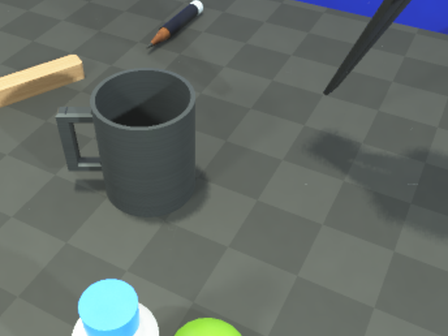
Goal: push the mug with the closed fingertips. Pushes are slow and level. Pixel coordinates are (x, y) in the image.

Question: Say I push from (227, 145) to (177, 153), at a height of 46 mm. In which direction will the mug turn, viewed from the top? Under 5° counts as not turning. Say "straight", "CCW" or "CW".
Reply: CW
